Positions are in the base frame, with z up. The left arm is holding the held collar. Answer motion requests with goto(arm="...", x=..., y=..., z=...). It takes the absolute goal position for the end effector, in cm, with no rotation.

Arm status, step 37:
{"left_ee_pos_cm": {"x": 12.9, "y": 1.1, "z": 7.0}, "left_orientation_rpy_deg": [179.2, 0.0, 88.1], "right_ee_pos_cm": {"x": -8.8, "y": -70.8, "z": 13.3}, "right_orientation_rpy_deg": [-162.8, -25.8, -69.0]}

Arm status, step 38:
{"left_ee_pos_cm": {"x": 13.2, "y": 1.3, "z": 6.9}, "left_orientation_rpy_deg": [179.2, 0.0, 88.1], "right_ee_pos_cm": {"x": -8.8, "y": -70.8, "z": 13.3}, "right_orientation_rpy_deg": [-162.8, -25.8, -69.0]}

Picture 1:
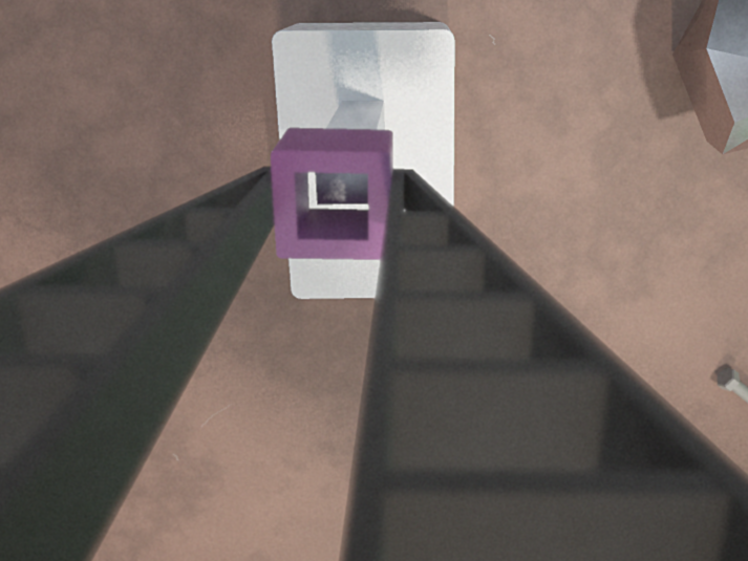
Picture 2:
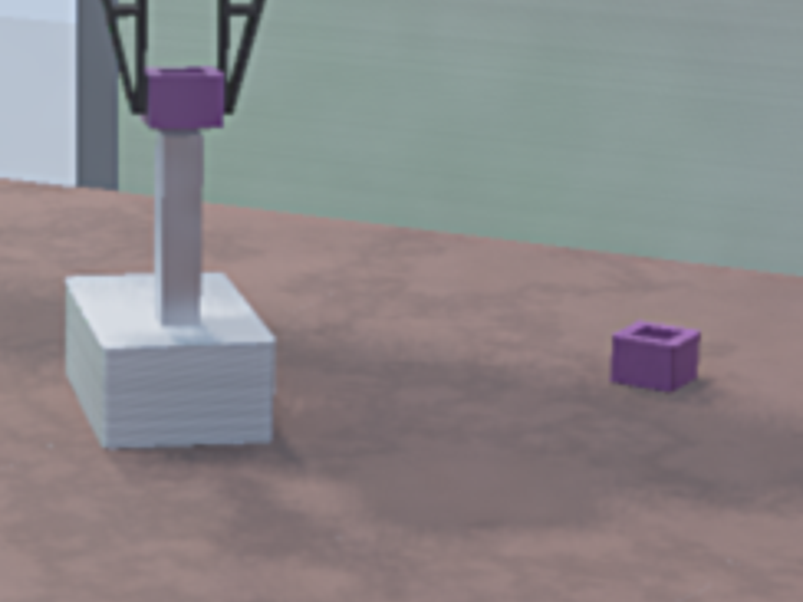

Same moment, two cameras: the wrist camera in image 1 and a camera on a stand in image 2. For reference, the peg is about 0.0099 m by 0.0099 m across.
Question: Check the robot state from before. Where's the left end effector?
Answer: {"x": 13.2, "y": 1.3, "z": 6.9}

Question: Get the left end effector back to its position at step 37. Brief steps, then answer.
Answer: Now at {"x": 13.2, "y": 1.3, "z": 6.9}
Move by {"x": -0.3, "y": -0.2, "z": 0.1}
x: 13.2 - 0.3 = 12.9
y: 1.3 - 0.2 = 1.1
z: 6.9 + 0.1 = 7.0
=> goto(arm="left", x=12.9, y=1.1, z=7.0)
